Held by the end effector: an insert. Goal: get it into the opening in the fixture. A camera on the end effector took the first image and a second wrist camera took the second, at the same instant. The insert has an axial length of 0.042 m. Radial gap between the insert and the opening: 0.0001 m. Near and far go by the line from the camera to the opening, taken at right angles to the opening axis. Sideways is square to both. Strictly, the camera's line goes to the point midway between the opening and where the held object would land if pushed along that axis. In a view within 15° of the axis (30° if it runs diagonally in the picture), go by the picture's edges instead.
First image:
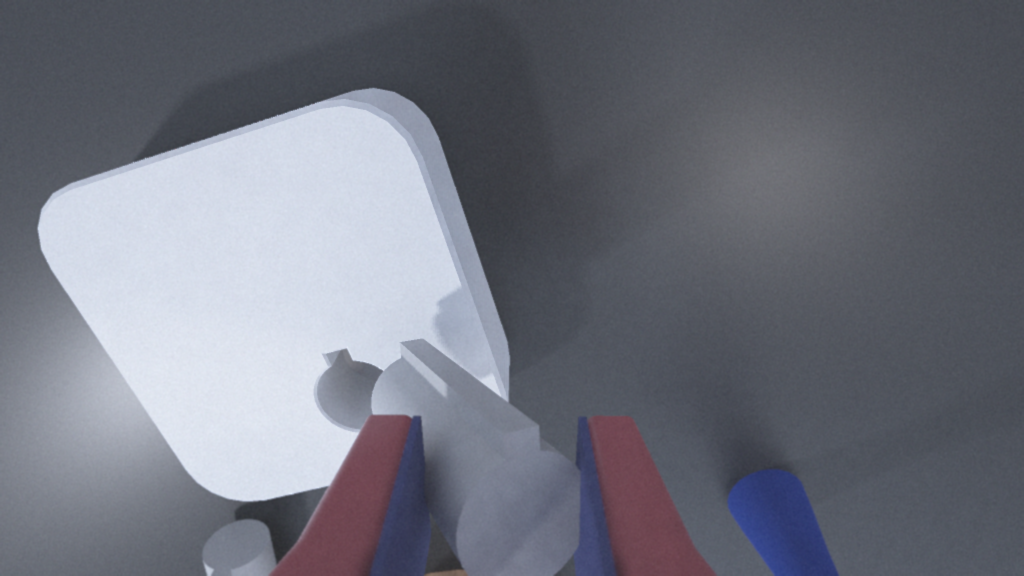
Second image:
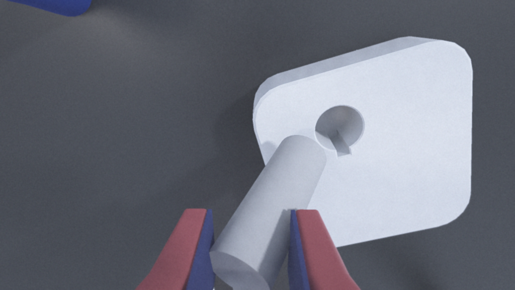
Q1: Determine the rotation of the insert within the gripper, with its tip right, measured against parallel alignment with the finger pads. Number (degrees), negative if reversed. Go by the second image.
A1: 26
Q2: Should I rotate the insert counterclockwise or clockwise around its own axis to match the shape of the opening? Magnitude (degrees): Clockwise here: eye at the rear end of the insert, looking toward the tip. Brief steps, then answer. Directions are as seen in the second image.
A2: Across its tip, its midline runs from (279, 149) to (326, 161)
Matched to the opening, that would run from (280, 154) to (325, 156)
So it's rolled about 16° clockwise
=> Counterclockwise, 16°
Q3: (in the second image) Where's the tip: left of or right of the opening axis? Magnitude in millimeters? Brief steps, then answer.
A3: Tip at (302, 155), opening at (339, 129)
Gap along the axis ≈ 8.0 mm
Pushed straight in, it lands at (298, 144)
Its miss has a component of 43.2 px left
Scale that way ≈ 3.06 px/mm
Offset = 43.2 / 3.06 = 14.1 mm
=> Left, 14.1 mm
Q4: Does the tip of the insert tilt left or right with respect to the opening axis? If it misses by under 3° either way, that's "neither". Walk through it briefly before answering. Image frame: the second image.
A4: Tip at (302, 155)
30 mm back along its center line: (261, 230)
If it were straight, that would be at (321, 216)
The difference has a component of 63.7 px left
At about 4.27 px/mm, that's 63.7 / 4.27 = 14.9 mm
Its rear end leans asin(14.9 / 30) = 30° that way, so its tip points right
=> Right
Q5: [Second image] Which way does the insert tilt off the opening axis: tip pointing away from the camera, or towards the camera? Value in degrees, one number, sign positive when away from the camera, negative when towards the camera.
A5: -1
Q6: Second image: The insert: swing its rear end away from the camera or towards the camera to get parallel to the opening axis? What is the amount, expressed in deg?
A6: Towards, 1°
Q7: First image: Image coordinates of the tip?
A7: (416, 397)
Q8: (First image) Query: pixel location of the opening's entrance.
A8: (357, 397)
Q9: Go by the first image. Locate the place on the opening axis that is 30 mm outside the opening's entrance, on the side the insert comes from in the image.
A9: (302, 523)
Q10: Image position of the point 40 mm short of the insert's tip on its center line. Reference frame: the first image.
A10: (518, 512)
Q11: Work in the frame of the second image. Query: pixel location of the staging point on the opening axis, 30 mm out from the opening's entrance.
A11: (372, 175)
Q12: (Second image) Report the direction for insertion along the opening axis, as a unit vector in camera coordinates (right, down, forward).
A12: [0.02, -0.41, 0.91]
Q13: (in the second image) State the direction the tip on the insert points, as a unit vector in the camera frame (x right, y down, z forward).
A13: [0.45, -0.58, 0.68]
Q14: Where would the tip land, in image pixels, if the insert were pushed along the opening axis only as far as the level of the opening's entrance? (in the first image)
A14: (423, 372)
